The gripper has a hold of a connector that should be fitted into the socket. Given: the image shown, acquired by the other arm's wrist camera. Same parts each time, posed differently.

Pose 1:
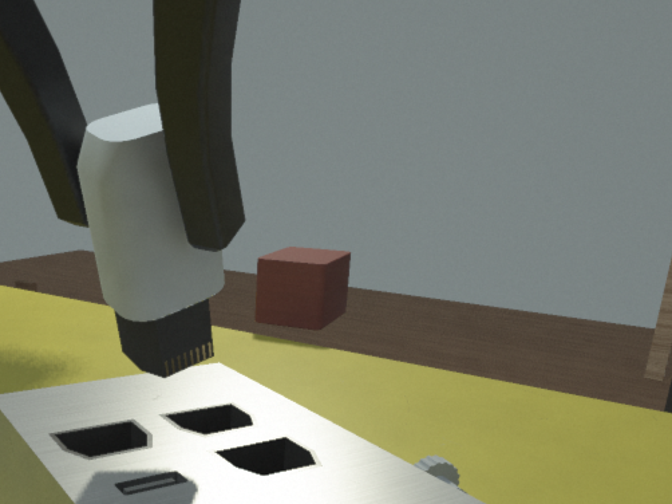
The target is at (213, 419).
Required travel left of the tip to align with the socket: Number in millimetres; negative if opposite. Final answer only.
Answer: -8.9
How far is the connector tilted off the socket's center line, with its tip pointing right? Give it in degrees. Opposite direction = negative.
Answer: 6
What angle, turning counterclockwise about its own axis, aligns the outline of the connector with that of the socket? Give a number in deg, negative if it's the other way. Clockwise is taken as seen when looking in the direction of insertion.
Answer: -3
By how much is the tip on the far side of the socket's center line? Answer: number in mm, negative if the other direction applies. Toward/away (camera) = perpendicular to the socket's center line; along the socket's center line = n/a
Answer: -4.9
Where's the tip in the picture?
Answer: (172, 352)

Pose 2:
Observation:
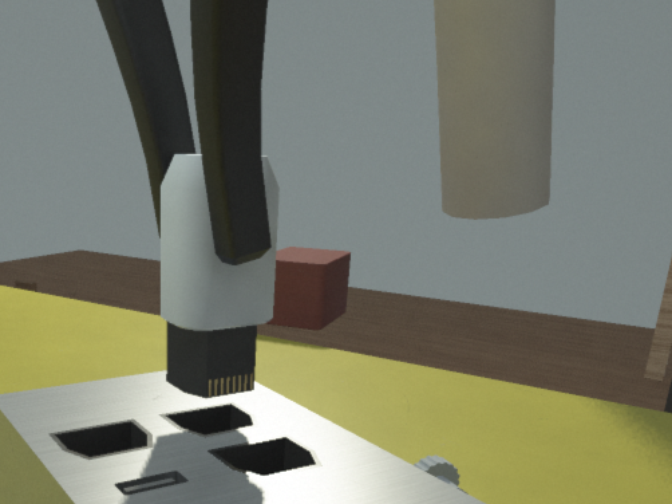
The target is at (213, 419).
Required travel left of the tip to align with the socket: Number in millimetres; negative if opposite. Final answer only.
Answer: 0.0
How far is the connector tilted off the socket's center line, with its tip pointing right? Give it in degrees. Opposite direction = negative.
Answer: 0
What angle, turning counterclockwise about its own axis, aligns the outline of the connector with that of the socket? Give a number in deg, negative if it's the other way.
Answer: 0
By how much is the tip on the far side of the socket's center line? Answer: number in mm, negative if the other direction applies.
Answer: 0.0
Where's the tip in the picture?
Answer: (214, 385)
